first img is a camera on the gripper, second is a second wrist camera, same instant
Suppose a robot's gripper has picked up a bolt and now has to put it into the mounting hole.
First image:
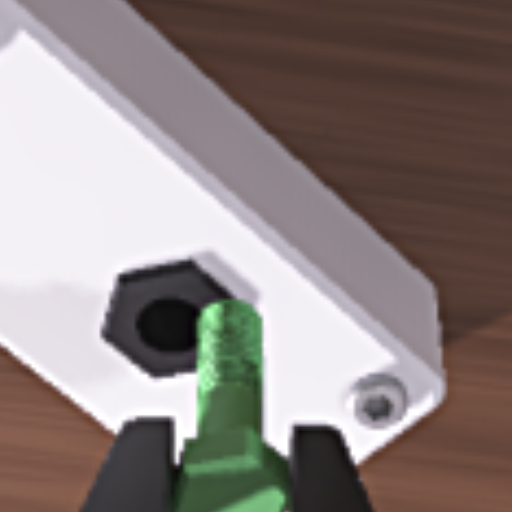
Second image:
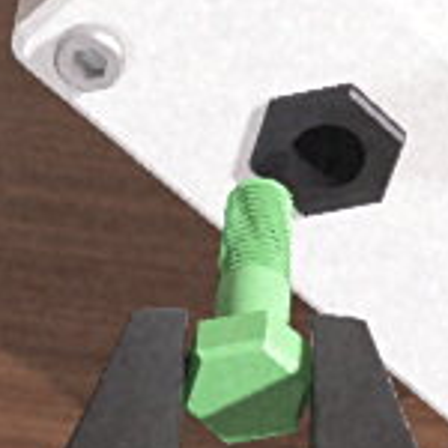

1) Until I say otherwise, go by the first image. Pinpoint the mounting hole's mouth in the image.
[171, 326]

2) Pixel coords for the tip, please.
[231, 323]

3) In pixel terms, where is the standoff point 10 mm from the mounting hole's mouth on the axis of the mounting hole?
[166, 388]

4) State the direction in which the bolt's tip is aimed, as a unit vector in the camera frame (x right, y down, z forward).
[-0.05, -0.63, 0.77]

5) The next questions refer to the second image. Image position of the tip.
[259, 205]

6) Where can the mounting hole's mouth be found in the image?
[327, 156]

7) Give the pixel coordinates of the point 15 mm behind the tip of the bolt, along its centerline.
[252, 309]

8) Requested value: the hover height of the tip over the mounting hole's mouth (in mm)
3.4

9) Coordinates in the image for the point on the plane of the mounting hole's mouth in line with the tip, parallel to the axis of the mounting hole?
[260, 183]

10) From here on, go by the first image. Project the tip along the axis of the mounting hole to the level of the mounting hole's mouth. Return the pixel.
[232, 302]

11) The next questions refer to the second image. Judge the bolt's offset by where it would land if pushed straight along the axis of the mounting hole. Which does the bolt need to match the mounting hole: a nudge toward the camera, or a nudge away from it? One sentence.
It needs a nudge toward the camera.

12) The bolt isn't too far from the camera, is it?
Yes, it is.

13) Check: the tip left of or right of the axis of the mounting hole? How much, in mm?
5.8 mm left

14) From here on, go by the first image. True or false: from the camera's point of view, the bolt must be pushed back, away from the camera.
True

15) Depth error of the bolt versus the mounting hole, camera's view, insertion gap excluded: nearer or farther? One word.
nearer
